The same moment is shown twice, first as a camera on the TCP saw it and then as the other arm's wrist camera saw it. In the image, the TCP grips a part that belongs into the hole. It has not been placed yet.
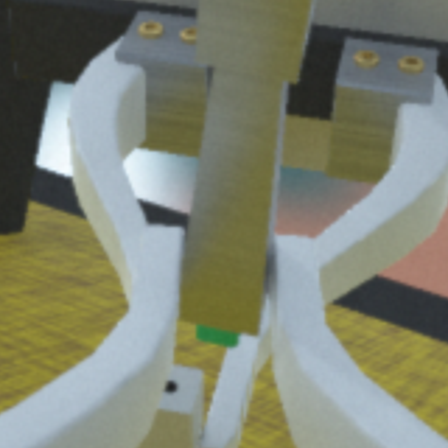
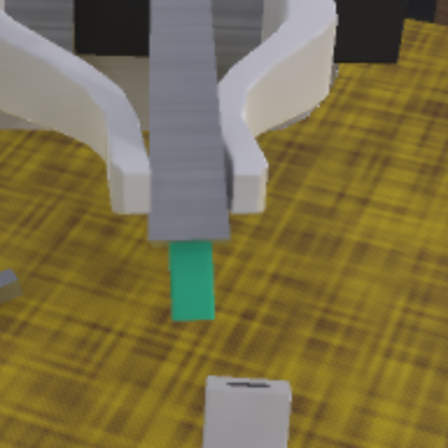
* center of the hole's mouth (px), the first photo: (155, 384)
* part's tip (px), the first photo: (217, 339)
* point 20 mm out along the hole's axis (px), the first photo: (148, 265)
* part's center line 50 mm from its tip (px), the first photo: (256, 29)
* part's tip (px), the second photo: (193, 320)
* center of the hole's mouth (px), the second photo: (248, 384)
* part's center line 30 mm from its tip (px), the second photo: (182, 46)
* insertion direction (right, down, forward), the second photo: [-0.07, 0.95, 0.29]
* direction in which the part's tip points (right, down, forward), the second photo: [0.03, 0.99, 0.10]
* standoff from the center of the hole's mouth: 7.6 mm
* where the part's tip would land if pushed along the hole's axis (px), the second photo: (189, 385)
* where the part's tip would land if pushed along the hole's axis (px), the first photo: (217, 381)
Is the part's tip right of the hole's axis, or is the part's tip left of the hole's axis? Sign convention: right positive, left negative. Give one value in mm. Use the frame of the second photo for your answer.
-6.9
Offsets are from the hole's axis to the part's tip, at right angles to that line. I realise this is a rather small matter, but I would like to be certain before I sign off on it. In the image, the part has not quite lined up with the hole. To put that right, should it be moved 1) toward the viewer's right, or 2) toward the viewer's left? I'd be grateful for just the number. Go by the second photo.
1
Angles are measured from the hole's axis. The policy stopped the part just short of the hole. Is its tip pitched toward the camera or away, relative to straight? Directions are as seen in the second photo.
Its tip is pitched toward the camera.
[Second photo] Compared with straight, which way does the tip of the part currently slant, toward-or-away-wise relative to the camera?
Toward the camera
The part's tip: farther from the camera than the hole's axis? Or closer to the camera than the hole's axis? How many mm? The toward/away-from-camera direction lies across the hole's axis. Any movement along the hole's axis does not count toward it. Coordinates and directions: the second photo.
closer, 1.9 mm
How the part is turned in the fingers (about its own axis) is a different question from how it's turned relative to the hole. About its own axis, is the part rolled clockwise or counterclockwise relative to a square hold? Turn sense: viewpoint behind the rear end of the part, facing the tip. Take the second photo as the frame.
clockwise
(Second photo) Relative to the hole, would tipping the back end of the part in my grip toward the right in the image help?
Yes
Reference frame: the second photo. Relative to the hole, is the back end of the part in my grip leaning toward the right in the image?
No
